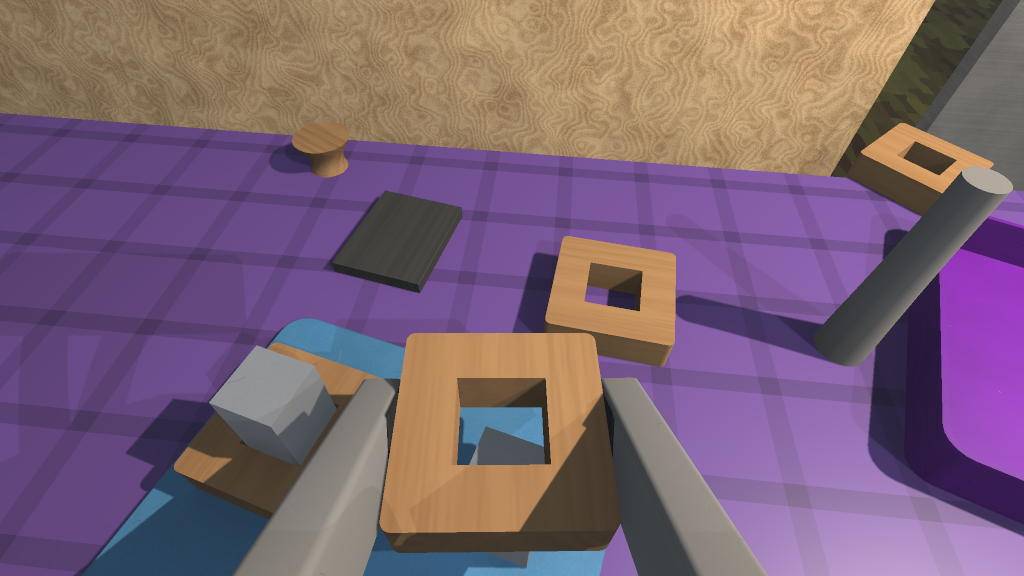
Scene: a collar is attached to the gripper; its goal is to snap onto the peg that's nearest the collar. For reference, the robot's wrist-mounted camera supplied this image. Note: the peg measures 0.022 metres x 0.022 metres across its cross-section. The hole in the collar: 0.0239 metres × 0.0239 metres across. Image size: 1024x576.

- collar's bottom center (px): [501, 446]
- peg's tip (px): [507, 474]
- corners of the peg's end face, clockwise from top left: [485, 426], [557, 451], [532, 528], [454, 498]
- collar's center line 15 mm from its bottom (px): [501, 421]
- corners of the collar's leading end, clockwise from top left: [414, 364], [586, 364], [610, 550], [389, 553]
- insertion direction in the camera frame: [-0.02, 0.65, 0.76]
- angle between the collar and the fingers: 53 degrees
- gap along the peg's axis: 4 mm
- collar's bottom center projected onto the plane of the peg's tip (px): [501, 451]
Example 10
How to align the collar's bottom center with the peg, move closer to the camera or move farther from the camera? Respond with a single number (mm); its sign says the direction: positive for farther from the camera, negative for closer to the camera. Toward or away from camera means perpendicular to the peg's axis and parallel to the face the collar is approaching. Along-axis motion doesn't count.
-6
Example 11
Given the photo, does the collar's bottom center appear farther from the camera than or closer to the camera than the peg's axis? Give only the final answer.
farther
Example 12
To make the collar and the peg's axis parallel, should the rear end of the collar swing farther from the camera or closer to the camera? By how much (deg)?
closer, 1 degree
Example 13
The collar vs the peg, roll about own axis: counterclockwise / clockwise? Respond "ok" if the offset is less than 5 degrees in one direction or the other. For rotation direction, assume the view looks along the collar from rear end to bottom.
counterclockwise
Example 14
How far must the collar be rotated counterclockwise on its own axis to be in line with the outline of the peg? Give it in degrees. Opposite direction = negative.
-21
